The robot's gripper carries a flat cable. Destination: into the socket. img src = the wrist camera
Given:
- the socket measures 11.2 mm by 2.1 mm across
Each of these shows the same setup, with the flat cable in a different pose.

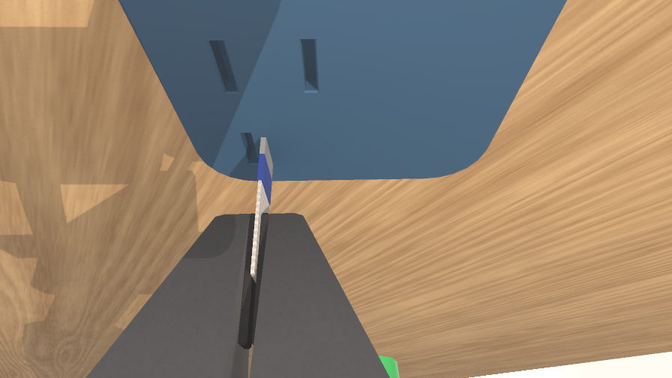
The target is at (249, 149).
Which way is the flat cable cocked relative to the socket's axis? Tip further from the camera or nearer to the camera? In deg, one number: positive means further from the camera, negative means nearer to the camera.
0

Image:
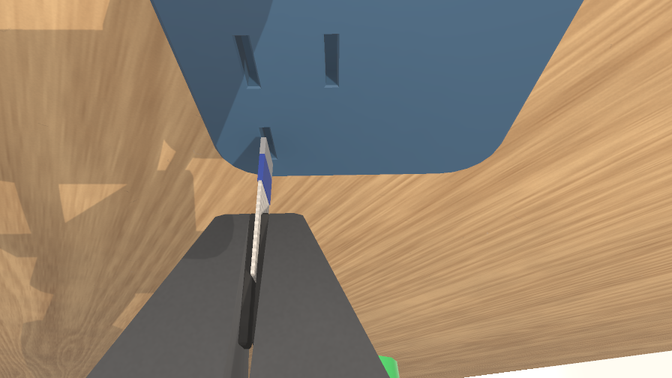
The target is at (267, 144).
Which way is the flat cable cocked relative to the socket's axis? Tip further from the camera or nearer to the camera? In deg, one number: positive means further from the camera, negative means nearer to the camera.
0

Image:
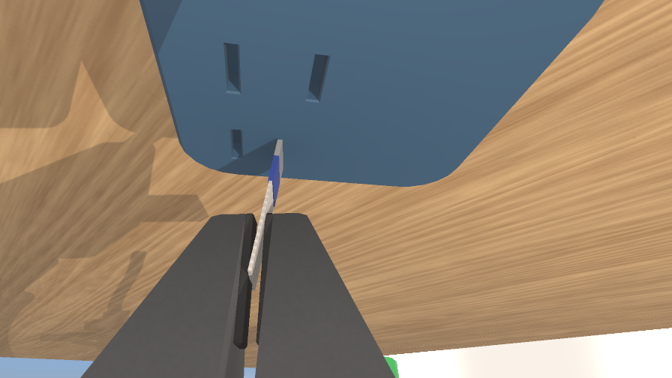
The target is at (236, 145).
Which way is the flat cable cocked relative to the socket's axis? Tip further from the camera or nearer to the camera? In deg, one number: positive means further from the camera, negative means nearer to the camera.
5

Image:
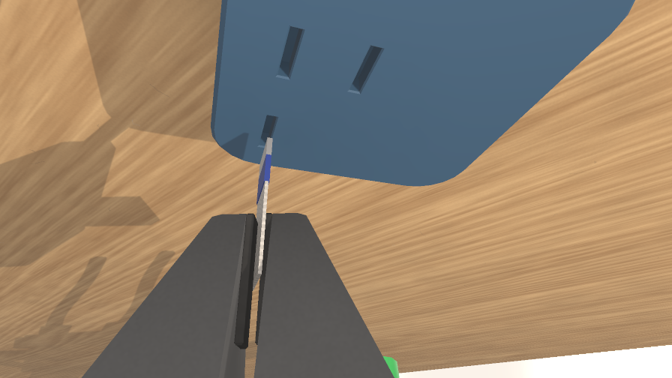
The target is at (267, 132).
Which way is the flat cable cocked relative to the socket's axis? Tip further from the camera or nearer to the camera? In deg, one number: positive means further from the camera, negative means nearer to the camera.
0

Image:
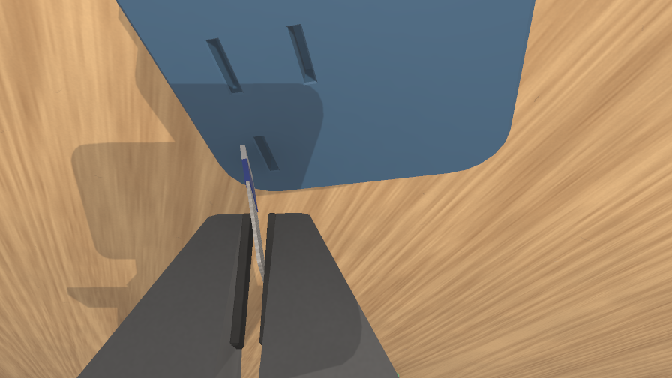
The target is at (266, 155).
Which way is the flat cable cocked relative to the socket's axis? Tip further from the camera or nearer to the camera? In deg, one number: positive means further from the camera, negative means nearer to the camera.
6

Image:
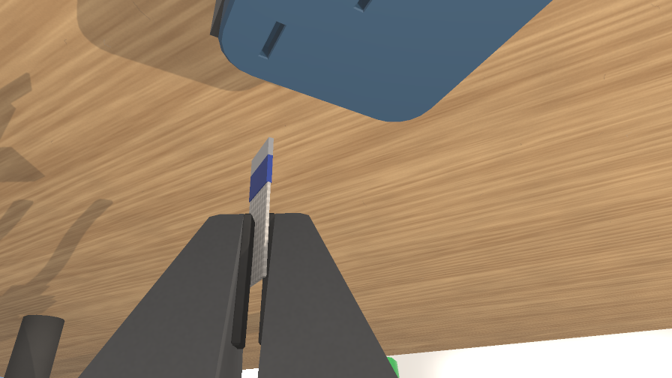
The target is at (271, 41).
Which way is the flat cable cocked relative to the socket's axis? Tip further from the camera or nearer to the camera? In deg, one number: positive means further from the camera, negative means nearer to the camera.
-2

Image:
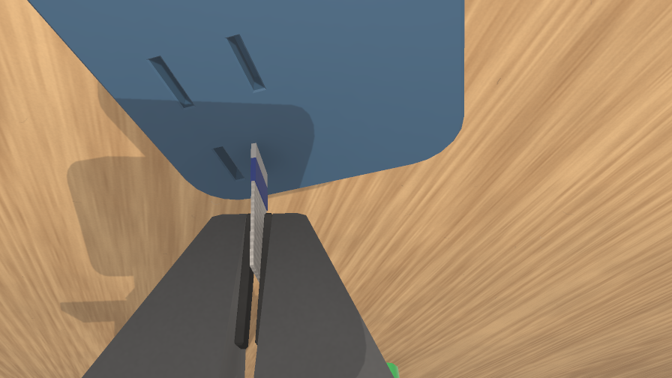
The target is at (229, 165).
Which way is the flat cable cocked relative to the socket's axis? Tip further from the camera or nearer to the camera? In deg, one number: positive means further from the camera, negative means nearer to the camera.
2
